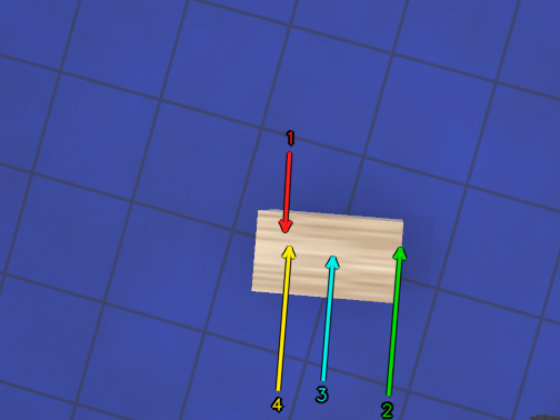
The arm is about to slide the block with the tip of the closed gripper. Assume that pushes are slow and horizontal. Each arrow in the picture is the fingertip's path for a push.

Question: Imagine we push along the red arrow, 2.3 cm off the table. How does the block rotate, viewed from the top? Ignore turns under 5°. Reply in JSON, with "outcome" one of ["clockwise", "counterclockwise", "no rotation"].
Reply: {"outcome": "counterclockwise"}
